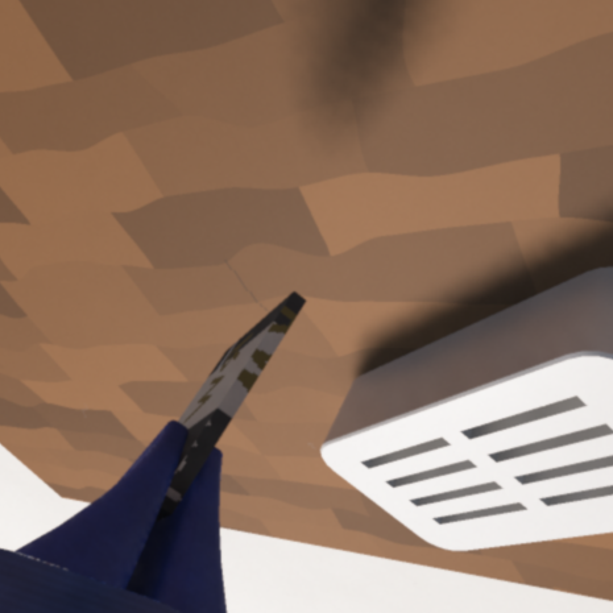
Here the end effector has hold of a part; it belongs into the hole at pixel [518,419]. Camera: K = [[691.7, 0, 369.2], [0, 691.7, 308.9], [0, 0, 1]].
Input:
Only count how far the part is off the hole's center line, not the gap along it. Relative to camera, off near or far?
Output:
Near

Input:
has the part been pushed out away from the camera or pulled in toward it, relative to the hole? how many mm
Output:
pulled in toward the camera, 9.2 mm

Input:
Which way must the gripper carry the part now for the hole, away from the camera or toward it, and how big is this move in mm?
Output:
Away from the camera, 9.2 mm.

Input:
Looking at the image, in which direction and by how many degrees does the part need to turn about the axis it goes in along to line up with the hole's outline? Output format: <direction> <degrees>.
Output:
clockwise 4.8

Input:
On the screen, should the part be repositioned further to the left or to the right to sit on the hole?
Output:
It should be repositioned further to the right.

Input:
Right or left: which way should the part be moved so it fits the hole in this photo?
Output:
right

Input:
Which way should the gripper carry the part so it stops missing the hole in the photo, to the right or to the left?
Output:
It should carry it to the right.
